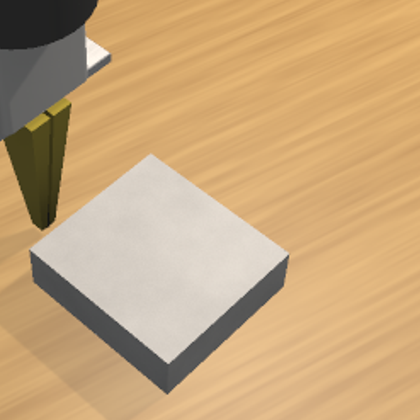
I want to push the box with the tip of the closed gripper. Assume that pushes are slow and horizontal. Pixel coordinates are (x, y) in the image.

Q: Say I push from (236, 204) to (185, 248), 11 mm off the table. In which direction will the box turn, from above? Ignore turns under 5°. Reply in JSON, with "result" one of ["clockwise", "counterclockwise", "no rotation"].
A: {"result": "no rotation"}
